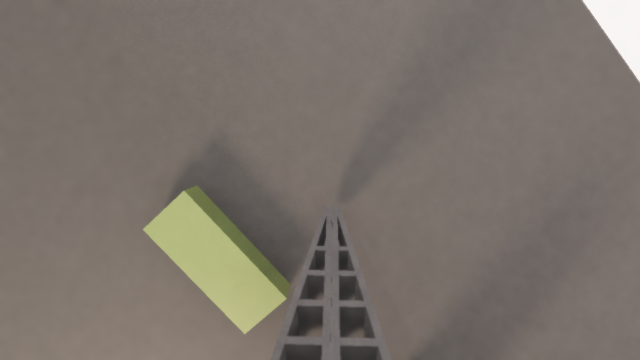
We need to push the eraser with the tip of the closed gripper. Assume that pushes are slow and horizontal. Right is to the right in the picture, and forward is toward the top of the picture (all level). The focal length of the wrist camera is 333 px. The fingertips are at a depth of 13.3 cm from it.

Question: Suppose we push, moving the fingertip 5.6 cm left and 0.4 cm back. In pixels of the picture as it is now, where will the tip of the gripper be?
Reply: (193, 224)

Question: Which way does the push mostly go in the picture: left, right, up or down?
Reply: left

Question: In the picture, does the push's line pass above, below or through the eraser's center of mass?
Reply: Above it

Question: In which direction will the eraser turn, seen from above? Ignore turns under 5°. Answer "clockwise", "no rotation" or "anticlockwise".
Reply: anticlockwise
